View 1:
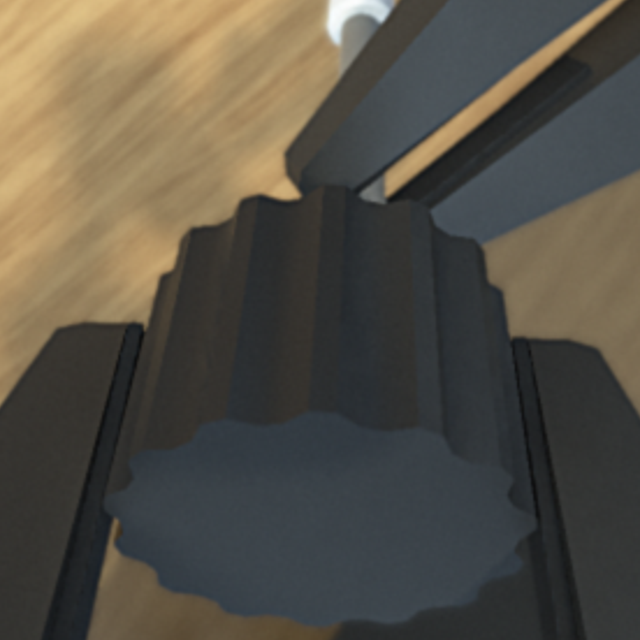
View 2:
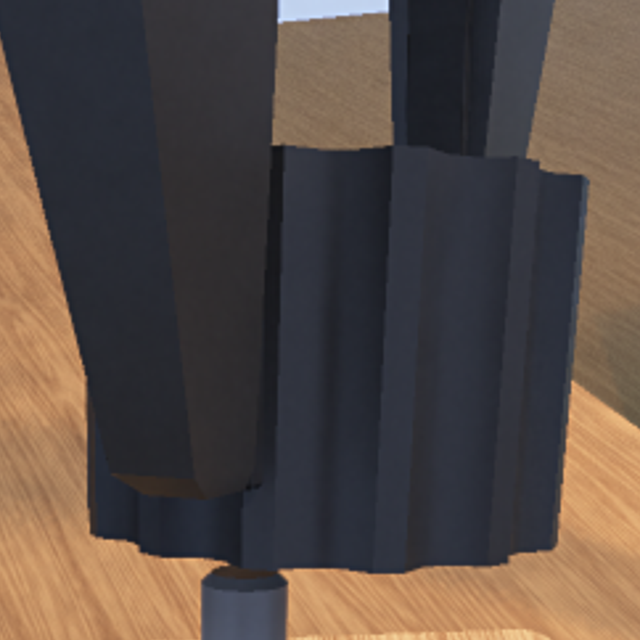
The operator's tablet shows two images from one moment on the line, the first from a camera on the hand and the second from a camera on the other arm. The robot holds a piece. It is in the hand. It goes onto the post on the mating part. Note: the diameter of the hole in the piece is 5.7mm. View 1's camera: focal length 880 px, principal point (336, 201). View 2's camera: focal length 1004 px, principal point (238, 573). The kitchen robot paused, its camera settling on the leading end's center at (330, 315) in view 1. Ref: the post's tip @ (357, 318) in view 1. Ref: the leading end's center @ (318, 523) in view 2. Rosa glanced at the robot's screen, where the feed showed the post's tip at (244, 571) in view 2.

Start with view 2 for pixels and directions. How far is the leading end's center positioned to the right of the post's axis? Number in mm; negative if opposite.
4.5
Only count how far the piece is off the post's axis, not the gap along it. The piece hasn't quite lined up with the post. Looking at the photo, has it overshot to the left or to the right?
It has overshot to the right.
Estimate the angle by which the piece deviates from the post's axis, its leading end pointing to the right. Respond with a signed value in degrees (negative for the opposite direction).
-1
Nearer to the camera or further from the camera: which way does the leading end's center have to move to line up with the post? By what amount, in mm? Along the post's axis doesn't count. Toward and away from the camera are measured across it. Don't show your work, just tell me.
nearer, 0.4 mm
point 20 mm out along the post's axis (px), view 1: (354, 537)
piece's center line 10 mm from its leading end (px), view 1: (324, 419)
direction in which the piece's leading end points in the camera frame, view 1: [0.03, -0.67, 0.74]
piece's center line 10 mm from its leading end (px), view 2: (324, 356)
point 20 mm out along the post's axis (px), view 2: (246, 230)
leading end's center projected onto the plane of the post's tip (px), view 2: (317, 571)
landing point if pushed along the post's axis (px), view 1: (331, 287)
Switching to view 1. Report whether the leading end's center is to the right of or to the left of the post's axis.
left
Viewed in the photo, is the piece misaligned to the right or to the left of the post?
Left
